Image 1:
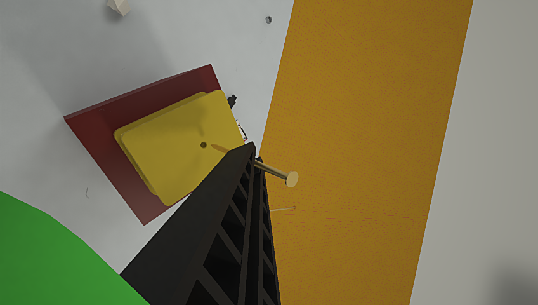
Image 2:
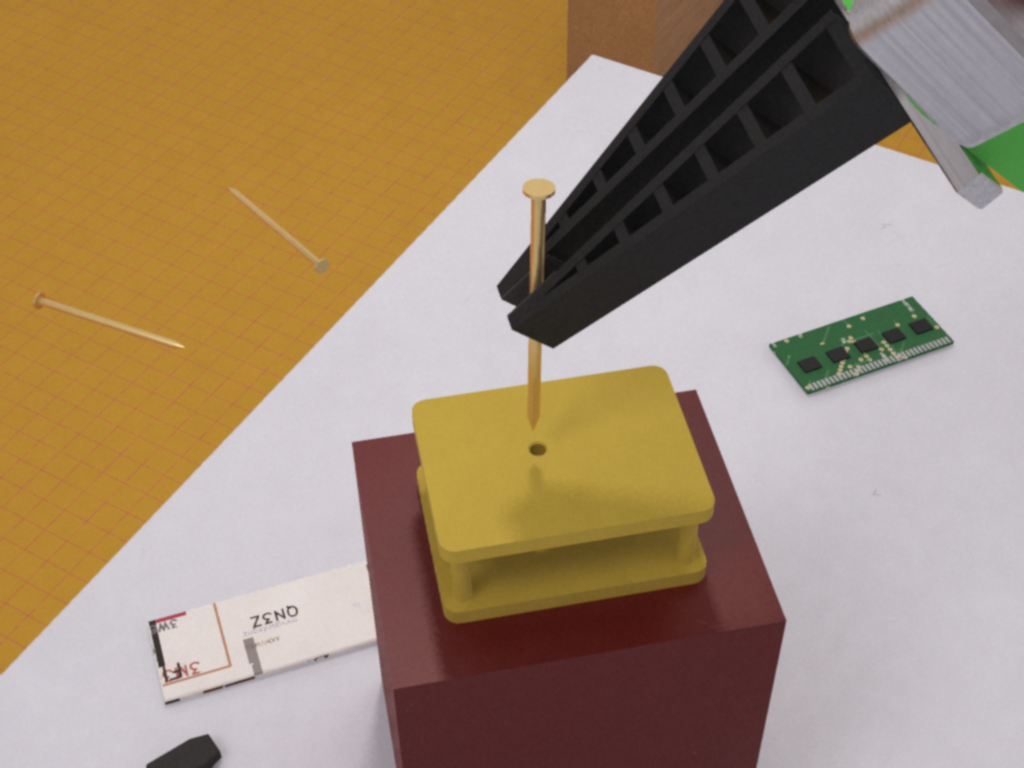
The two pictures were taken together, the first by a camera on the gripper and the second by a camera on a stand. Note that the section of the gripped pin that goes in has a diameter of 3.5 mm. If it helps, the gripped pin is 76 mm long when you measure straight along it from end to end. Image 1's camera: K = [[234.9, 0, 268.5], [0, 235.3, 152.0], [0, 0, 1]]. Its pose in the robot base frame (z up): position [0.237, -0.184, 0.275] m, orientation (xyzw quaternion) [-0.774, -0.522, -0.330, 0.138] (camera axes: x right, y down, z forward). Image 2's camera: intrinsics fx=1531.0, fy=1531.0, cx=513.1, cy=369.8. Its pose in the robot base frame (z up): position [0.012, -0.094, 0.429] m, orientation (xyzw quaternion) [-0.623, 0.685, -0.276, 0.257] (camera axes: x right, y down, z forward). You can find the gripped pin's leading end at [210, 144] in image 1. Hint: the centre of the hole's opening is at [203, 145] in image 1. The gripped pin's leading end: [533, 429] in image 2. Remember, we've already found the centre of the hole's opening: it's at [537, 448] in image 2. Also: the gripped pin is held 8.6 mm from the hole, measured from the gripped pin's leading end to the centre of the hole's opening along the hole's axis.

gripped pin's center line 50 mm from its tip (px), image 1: [256, 164]
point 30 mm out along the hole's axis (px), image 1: [226, 150]
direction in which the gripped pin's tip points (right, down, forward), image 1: [-0.66, -0.23, 0.72]
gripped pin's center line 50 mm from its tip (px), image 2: [536, 277]
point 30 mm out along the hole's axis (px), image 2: [538, 370]
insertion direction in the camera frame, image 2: [0.01, 0.70, 0.71]
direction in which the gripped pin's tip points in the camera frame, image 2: [-0.01, 0.76, 0.64]
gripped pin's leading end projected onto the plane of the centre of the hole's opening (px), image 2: [533, 451]
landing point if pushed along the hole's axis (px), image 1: [205, 143]
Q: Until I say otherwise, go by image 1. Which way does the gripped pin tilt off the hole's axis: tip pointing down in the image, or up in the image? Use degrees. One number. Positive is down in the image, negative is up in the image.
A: -5
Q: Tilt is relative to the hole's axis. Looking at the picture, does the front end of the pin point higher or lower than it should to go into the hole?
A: higher
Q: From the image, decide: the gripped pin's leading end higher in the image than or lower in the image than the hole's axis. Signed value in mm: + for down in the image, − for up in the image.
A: -1.5
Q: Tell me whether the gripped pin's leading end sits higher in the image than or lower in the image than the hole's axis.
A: higher
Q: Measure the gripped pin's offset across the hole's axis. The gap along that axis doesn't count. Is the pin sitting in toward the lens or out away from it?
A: out
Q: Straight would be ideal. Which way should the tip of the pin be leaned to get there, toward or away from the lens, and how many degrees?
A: Away from the lens, 2°
